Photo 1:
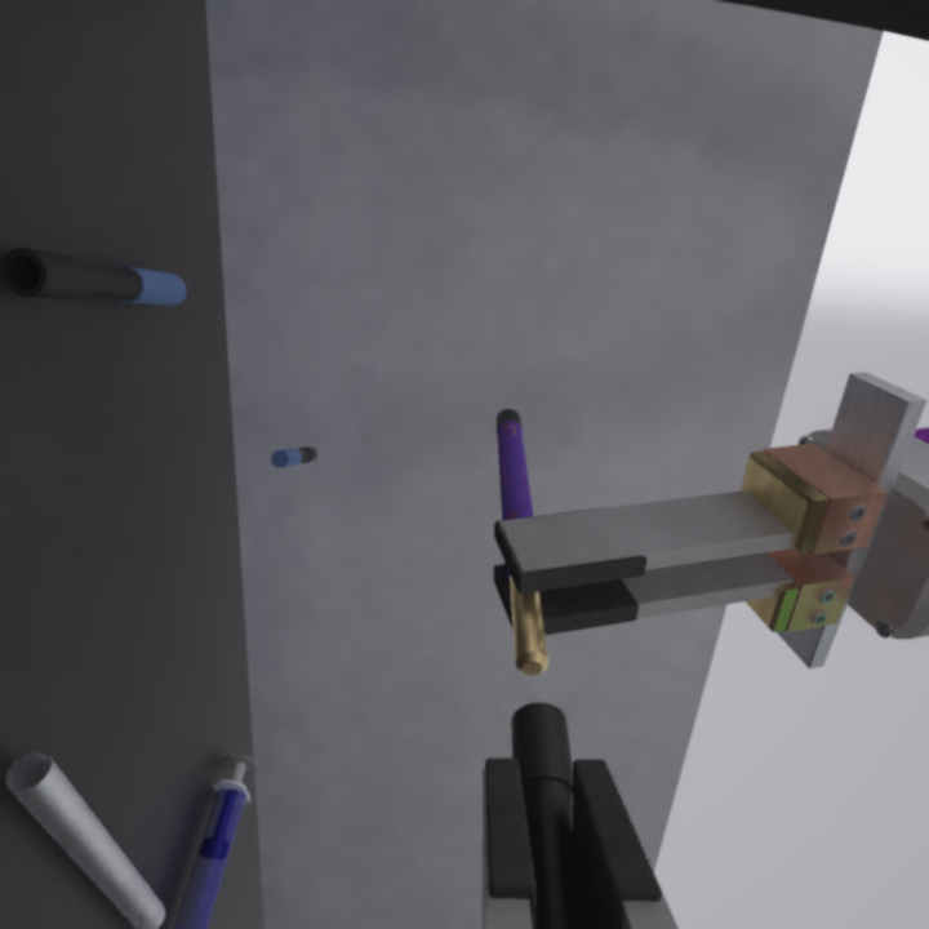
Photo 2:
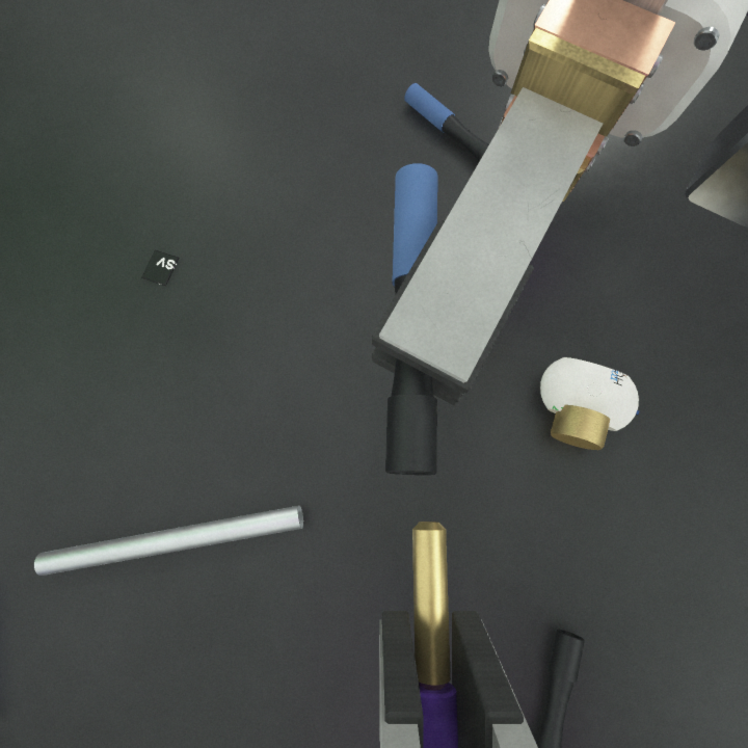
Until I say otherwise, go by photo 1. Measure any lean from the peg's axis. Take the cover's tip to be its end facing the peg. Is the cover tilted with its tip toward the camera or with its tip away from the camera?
It's tilted 2° with its tip away from the camera.

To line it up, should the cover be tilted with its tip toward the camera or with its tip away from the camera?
Tilt it 2° with its tip toward the camera.

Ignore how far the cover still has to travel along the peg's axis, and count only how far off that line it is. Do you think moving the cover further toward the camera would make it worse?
No

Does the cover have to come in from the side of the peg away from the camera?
Yes
